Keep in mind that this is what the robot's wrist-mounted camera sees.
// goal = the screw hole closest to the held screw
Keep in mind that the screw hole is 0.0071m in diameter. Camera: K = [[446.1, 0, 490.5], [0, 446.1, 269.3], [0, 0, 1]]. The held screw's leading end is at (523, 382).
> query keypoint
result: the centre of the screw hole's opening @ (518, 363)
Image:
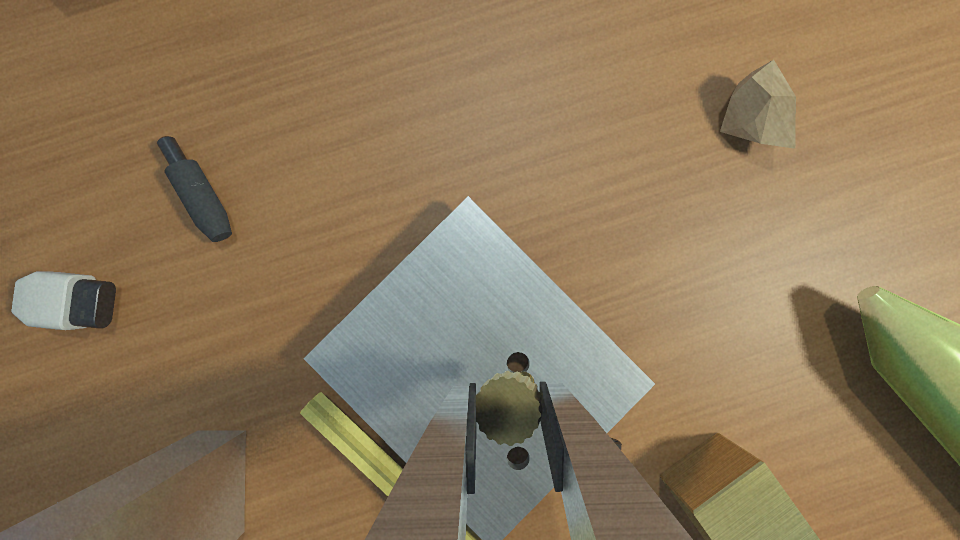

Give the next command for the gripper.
Tilt the held screw's rear end 13 deg to the right, pivoting on its tip. Move the held screw 1.3 mm toward the top of the picture. Then push it straight in.
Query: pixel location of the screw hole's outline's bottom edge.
(518, 375)
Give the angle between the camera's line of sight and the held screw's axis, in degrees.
16
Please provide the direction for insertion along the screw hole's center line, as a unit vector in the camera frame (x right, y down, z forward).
[-0.01, 0.03, 1.00]
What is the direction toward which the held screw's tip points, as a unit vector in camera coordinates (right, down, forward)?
[0.21, 0.01, 0.98]
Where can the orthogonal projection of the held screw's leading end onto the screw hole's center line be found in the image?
(523, 377)
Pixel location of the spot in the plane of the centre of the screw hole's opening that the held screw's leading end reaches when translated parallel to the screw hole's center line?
(518, 367)
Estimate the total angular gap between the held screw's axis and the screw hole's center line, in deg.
13
